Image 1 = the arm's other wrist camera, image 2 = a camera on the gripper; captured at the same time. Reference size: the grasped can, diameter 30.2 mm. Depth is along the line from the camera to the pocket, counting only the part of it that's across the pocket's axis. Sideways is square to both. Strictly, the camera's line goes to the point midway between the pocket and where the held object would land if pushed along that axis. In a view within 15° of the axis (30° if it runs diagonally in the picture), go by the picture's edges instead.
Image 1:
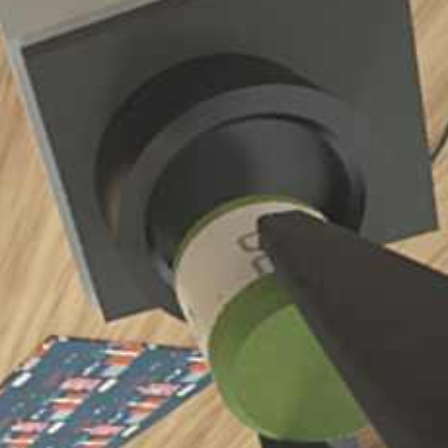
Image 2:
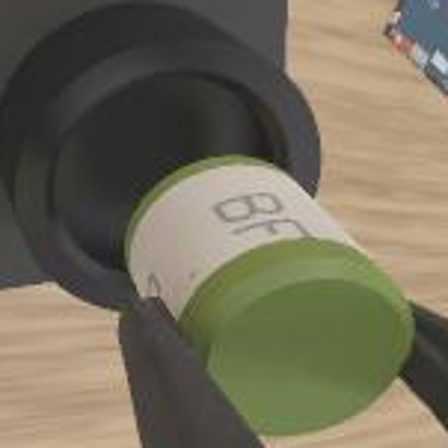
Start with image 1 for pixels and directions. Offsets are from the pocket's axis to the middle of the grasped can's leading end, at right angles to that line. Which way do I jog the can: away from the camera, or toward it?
toward
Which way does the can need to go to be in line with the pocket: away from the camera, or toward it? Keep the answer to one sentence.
It needs to go toward the camera.
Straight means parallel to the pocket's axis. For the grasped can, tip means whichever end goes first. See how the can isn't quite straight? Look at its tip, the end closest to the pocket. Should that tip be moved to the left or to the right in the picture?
Left
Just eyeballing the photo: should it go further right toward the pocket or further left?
It should go further right.
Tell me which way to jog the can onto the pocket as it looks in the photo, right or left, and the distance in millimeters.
Right, 6 millimeters
